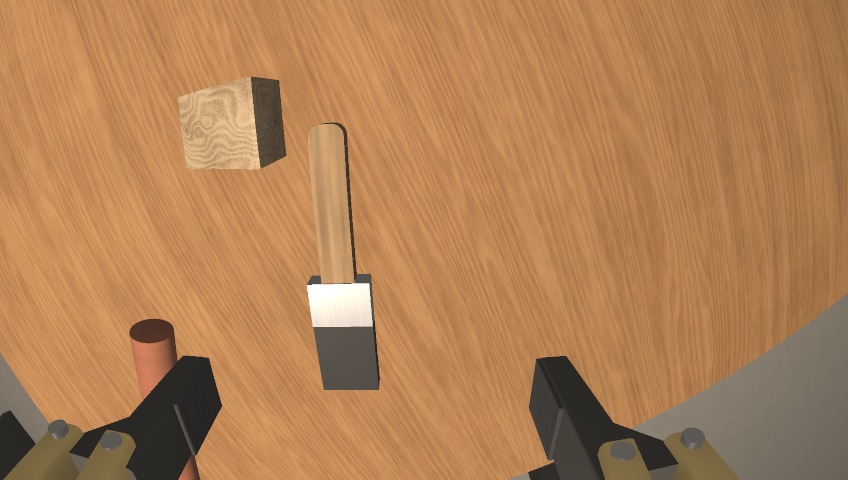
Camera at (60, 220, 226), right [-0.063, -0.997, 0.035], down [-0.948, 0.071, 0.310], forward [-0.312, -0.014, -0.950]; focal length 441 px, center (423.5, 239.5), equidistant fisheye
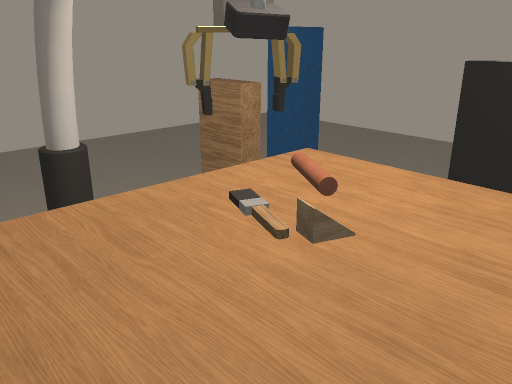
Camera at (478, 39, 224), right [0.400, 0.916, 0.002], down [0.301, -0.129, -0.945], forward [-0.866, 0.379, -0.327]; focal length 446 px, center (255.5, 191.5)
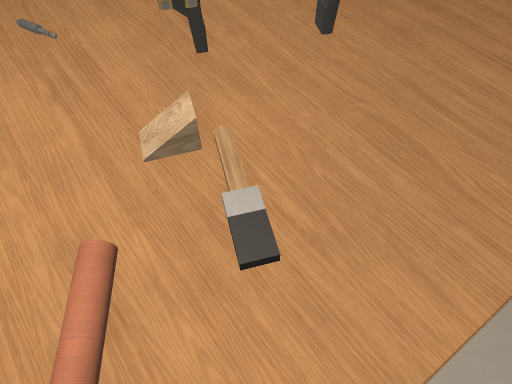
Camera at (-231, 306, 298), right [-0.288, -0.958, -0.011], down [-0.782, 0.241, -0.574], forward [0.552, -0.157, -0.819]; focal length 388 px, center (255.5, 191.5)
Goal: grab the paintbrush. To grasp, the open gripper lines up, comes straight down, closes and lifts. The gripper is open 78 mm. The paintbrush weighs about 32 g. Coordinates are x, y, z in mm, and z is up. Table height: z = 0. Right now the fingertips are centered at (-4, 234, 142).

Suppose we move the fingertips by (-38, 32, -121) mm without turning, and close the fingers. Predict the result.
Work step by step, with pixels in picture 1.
Open fingertips: (264, 307) and (408, 308)
Their height above the table: 21 mm
Way in: clear.
Between the pads: nothing. They close 8 mm short of it.
Answer: The fingers miss it, and close on air.
